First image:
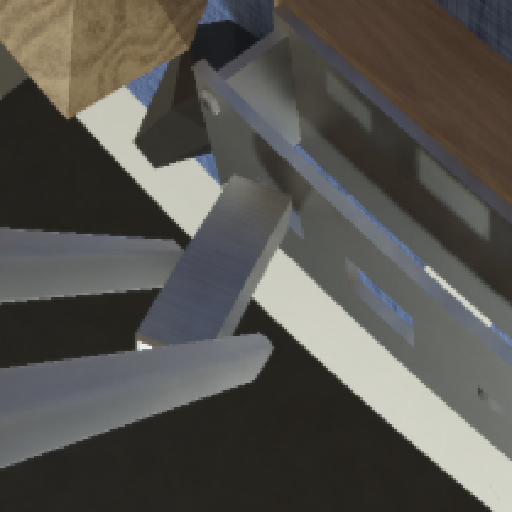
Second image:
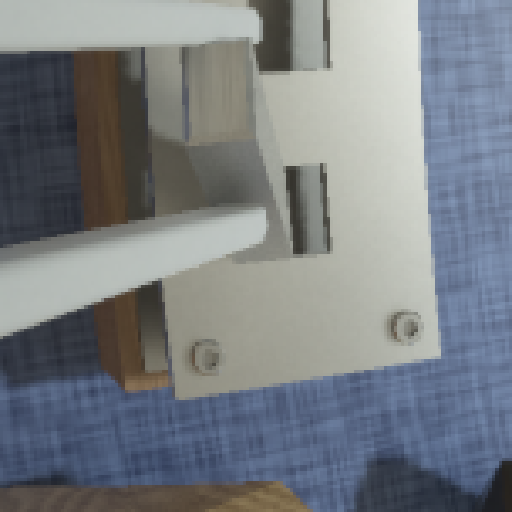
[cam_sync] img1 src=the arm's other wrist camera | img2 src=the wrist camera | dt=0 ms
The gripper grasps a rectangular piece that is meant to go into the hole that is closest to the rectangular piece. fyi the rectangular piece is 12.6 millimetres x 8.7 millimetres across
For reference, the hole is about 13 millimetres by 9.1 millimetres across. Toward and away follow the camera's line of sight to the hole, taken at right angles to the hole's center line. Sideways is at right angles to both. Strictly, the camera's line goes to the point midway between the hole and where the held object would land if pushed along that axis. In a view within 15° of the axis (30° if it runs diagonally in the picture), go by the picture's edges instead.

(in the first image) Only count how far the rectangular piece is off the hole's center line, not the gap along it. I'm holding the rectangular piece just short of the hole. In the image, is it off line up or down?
up
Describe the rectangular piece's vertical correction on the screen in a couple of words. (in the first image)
Move it down
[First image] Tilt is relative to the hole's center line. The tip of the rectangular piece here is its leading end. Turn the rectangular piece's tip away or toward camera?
toward
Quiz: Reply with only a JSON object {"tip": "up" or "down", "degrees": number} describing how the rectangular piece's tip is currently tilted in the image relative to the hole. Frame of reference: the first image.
{"tip": "up", "degrees": 14}
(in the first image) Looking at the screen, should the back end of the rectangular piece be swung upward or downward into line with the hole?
upward
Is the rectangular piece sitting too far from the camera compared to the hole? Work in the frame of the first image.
No
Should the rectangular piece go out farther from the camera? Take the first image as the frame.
Yes
